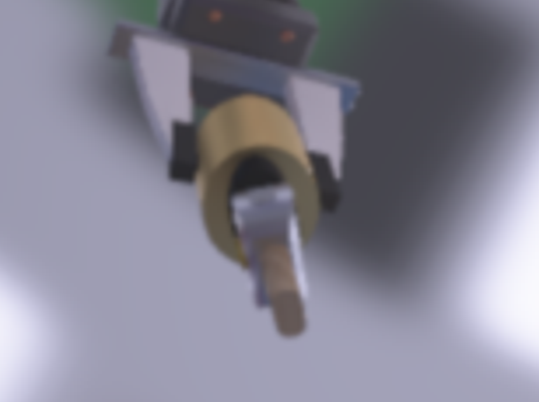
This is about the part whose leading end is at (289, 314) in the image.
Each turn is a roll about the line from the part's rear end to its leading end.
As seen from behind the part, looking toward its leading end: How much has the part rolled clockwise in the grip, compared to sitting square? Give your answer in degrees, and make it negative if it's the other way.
26

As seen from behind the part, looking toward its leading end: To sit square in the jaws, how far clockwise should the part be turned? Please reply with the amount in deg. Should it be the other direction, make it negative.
-26

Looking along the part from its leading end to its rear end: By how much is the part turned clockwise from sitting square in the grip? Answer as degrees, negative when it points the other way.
-26

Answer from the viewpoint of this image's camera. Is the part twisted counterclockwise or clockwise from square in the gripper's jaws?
counterclockwise
